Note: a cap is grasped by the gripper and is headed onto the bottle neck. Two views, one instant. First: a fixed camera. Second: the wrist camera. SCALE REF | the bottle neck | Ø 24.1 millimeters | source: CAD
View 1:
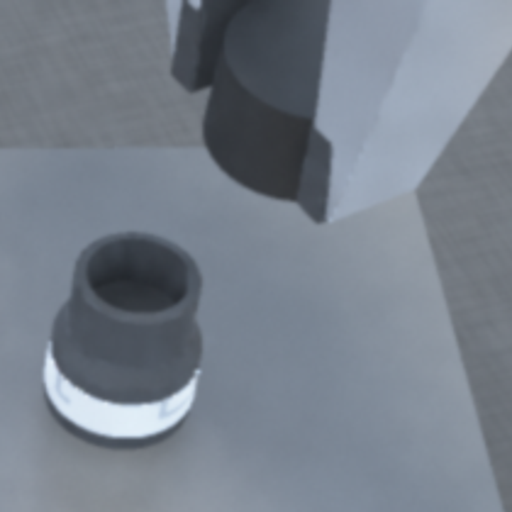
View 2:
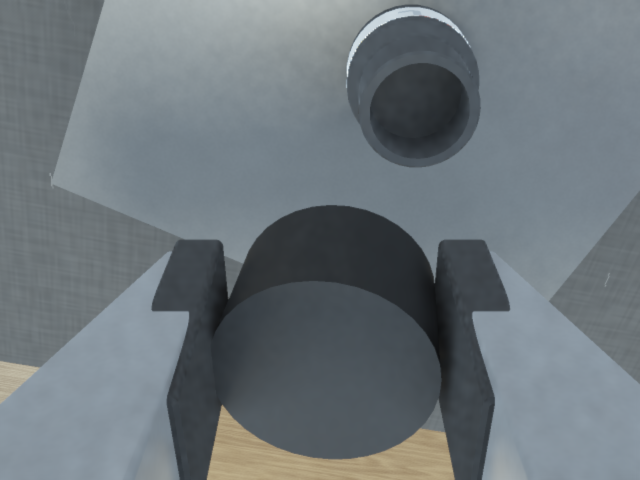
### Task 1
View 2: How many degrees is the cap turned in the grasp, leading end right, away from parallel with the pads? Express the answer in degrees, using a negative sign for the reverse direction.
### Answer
+6

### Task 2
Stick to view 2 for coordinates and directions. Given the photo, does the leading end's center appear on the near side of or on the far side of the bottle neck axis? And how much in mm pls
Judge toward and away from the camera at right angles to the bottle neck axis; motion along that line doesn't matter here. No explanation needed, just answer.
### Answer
Far side, 13.0 mm

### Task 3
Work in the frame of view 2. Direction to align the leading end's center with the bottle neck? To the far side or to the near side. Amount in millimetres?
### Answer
Near side, 13.0 mm

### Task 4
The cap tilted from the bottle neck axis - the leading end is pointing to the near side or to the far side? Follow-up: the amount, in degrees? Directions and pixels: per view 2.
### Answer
Far side, 1°

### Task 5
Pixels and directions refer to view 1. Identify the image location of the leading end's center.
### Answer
(288, 139)

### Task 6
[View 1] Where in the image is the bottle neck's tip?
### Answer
(138, 275)

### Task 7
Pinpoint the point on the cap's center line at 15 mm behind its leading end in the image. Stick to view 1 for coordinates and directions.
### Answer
(307, 75)

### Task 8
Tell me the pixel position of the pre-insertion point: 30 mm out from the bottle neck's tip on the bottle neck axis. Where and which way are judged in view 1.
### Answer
(159, 155)

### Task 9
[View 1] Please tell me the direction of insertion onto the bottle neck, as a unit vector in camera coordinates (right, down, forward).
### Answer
[-0.04, 0.61, 0.79]

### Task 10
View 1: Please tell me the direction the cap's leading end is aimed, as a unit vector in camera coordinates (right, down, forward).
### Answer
[-0.07, 0.56, 0.83]

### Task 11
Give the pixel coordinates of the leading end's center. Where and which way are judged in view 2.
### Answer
(337, 290)

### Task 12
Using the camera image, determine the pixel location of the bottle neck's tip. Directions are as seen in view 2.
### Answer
(419, 112)

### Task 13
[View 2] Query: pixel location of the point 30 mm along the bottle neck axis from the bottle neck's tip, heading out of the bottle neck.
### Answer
(436, 176)

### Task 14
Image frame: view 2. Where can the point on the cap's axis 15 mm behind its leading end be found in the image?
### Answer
(327, 353)

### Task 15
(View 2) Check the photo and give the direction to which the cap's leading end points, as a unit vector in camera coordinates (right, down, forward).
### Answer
[0.10, -0.49, 0.86]

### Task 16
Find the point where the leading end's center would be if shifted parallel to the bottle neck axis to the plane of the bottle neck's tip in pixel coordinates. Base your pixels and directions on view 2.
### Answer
(341, 179)

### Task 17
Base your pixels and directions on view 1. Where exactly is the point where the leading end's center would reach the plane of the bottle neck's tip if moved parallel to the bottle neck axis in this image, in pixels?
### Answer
(249, 302)

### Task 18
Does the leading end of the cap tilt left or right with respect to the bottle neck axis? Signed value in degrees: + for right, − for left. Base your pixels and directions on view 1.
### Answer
-3

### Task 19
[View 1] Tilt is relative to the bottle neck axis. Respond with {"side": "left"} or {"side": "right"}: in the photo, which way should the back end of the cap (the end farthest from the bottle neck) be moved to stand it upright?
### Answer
{"side": "left"}
